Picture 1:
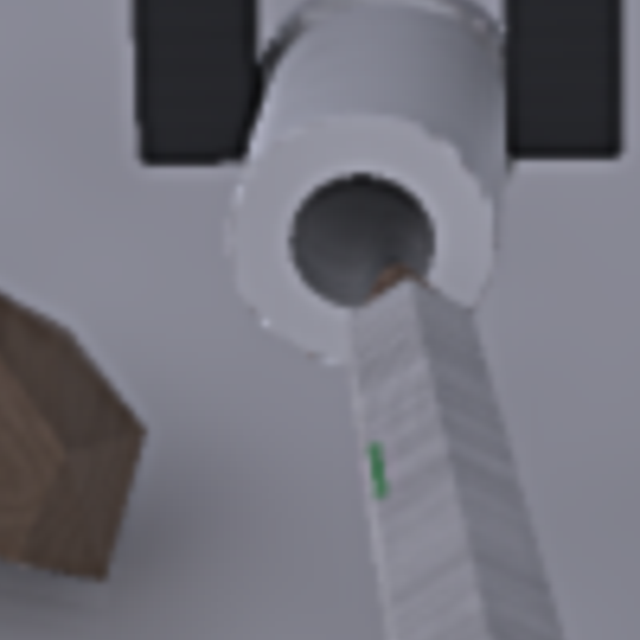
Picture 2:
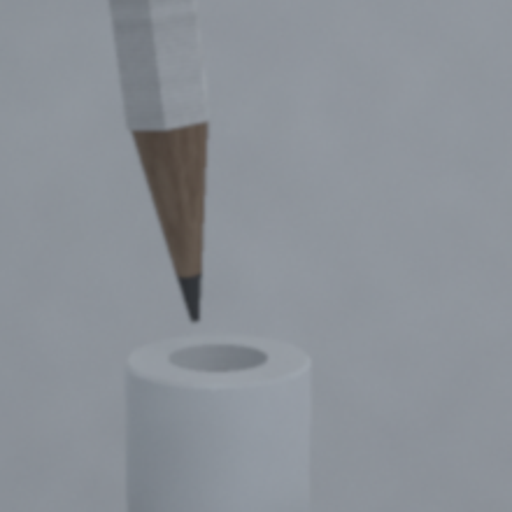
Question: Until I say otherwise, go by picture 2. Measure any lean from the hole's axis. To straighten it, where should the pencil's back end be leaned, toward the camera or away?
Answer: It should be leaned away from the camera.

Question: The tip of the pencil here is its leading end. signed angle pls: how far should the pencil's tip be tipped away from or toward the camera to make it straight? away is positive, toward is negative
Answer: -4.9°

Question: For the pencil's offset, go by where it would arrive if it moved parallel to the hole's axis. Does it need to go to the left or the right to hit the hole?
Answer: right

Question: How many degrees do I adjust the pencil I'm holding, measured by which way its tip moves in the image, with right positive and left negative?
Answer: -6.9°
